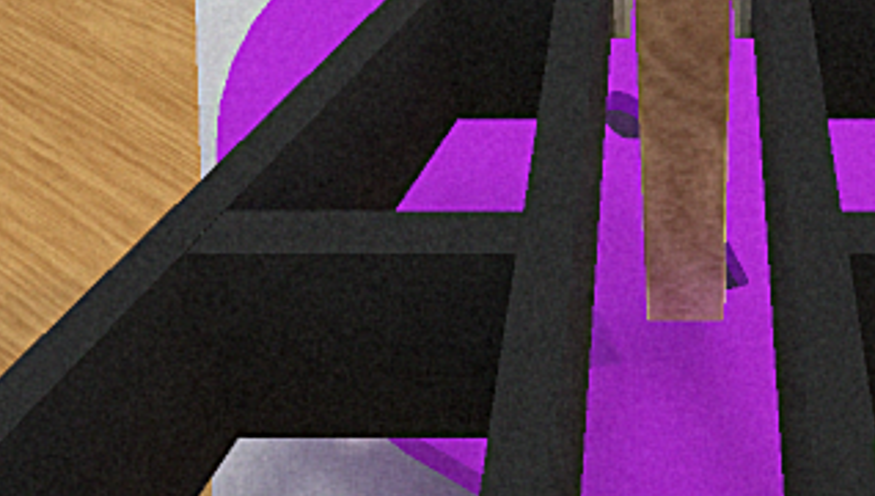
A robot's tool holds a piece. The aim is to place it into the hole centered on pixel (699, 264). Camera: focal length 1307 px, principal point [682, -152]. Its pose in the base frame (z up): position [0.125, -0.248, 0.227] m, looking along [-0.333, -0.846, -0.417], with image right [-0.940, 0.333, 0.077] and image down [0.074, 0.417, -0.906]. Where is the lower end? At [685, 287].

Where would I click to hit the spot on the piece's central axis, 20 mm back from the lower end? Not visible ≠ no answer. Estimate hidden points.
[684, 144]
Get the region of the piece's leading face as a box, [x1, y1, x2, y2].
[646, 255, 724, 321]
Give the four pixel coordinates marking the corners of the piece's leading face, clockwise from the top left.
[648, 255], [722, 255], [724, 321], [646, 321]
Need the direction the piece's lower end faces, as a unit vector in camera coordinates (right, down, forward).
[0.01, 0.80, 0.60]
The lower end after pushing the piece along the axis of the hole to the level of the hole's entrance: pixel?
[680, 331]
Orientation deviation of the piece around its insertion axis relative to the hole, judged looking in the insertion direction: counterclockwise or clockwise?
clockwise
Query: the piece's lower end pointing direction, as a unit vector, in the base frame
[-0.15, -0.17, -0.97]
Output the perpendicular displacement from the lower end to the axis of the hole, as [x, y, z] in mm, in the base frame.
[-4.8, -8.0, 0.0]
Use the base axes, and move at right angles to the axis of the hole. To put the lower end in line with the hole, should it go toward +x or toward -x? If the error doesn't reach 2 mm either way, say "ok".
-x
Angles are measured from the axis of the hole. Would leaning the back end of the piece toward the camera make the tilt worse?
Yes
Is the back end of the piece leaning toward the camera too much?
Yes
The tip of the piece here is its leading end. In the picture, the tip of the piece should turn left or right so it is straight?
left
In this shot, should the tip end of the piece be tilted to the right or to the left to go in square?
It should be tilted to the left.
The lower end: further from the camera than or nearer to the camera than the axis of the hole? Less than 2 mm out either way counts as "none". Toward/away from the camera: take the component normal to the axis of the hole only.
Nearer
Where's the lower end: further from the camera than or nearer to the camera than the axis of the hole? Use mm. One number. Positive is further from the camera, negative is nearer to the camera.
-9.2
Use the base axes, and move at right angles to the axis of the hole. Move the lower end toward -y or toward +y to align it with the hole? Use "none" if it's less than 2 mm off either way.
-y
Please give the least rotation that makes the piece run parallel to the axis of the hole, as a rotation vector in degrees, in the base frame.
[10, -9, 0]
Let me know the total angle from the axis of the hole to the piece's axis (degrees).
13
